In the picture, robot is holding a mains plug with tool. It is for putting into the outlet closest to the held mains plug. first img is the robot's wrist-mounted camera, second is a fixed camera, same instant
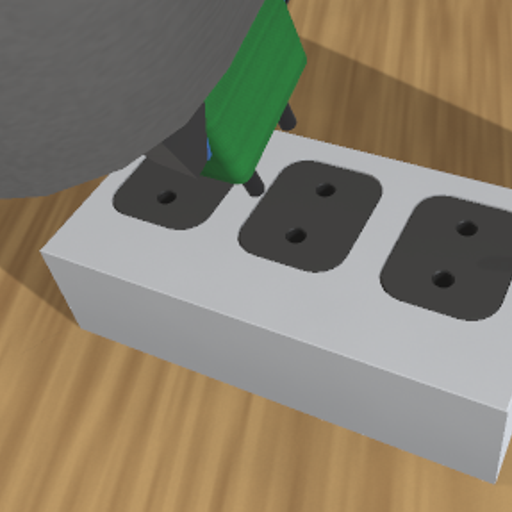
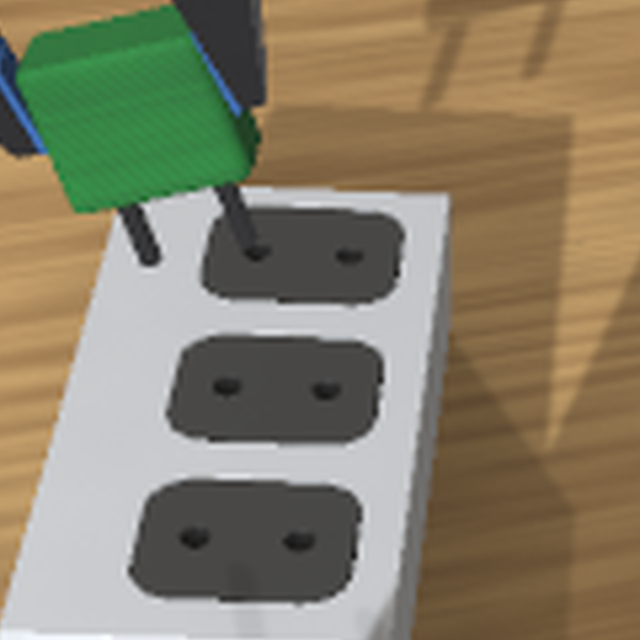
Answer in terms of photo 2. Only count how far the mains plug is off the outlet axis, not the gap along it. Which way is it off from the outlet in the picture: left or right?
Left
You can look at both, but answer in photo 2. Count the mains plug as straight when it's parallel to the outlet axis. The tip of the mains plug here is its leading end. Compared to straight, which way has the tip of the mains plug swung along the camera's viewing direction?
Toward the camera
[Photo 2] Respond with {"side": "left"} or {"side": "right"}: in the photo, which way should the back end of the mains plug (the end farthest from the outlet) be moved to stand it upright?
{"side": "right"}
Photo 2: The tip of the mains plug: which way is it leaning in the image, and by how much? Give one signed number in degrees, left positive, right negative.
-17°
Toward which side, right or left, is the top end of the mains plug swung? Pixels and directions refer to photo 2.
left
